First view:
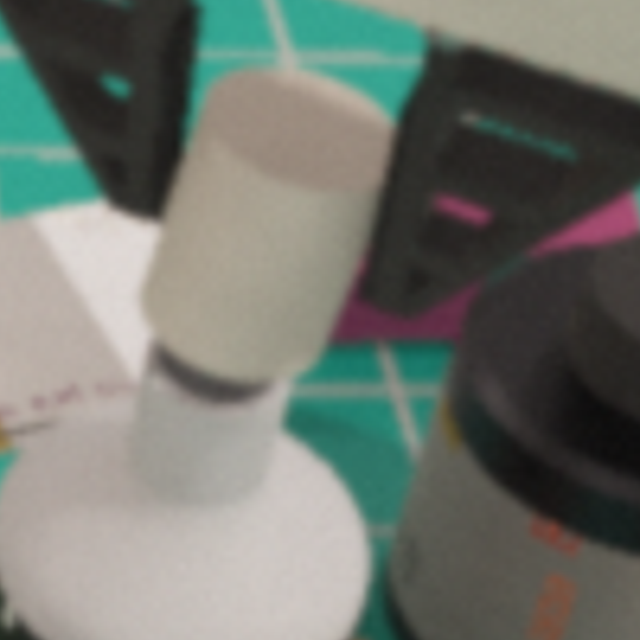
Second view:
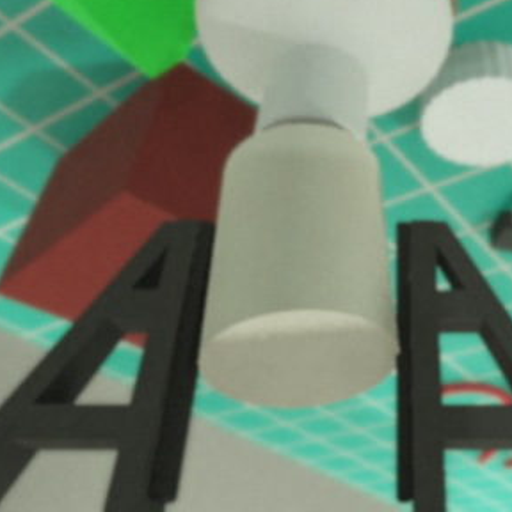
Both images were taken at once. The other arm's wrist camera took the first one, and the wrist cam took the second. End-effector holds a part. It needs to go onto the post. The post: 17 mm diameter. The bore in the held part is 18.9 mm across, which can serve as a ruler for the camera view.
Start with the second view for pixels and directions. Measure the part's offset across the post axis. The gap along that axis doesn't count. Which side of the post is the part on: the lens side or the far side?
the lens side
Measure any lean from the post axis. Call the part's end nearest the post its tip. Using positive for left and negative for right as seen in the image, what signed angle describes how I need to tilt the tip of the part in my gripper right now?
-5°
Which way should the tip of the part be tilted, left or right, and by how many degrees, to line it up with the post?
Right, 5 degrees
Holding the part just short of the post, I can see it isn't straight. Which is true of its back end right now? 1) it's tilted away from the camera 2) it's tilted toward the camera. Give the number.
2
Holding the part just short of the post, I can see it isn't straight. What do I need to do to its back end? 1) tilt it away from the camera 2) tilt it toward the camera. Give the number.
1
